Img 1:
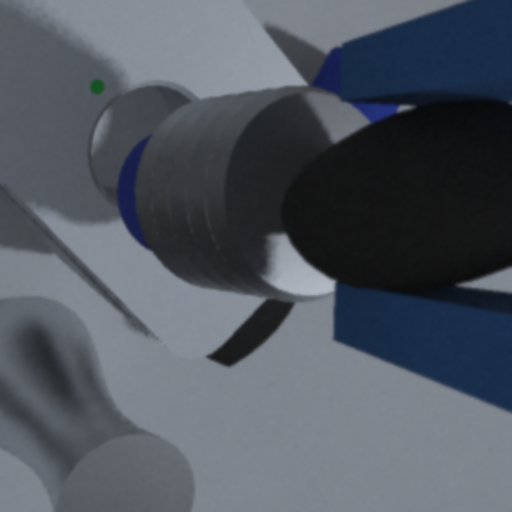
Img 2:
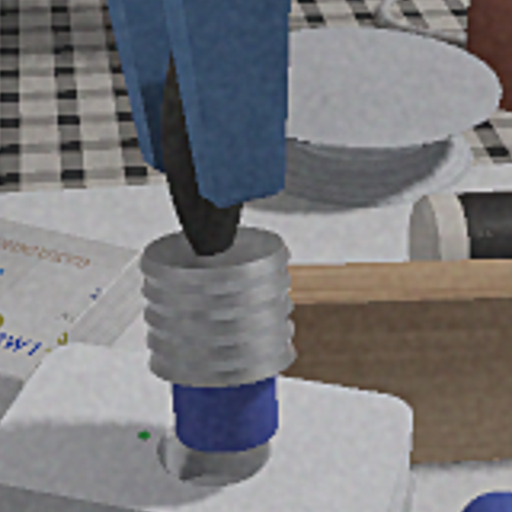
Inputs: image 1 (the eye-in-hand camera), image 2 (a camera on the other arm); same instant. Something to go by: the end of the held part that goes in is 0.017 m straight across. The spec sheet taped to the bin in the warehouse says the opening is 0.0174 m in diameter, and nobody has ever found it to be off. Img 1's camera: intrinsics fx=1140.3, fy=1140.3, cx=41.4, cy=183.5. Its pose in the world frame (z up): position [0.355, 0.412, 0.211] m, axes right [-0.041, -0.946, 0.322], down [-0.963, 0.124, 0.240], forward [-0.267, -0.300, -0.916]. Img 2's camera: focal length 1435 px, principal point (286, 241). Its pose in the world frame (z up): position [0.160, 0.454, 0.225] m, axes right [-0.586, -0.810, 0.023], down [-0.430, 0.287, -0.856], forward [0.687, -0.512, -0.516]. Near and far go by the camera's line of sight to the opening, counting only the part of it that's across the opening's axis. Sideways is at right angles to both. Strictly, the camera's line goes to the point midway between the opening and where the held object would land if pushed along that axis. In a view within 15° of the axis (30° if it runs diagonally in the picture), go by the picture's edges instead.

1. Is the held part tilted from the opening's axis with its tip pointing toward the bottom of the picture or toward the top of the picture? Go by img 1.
Down

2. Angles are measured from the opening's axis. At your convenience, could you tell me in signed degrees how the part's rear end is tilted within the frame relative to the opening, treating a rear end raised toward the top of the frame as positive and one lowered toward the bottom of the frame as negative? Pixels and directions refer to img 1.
+14°

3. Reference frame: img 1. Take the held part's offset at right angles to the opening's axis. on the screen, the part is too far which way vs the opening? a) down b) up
a

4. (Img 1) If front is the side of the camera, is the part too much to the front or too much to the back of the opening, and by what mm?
Too much to the back, 2.2 mm.
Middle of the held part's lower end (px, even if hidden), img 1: (171, 192)
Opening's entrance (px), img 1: (152, 148)
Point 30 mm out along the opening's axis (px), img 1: (260, 204)
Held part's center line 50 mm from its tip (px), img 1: (429, 194)
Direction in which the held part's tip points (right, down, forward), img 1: [-0.37, 0.00, 0.93]
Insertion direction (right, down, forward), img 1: [-0.32, -0.24, 0.92]
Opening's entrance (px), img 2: (214, 449)
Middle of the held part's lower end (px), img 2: (227, 431)
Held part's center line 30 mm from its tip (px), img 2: (214, 256)
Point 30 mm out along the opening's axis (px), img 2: (213, 299)
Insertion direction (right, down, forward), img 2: [-0.02, 0.86, 0.52]
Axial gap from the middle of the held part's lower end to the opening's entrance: 6.9 mm
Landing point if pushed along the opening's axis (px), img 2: (227, 464)
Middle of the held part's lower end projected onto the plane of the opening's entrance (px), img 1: (150, 180)

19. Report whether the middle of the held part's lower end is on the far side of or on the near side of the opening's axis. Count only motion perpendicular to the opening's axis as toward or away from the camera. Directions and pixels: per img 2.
Near side

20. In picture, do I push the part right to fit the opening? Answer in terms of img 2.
No

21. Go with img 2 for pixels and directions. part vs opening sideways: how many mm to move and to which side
2.2 mm, left
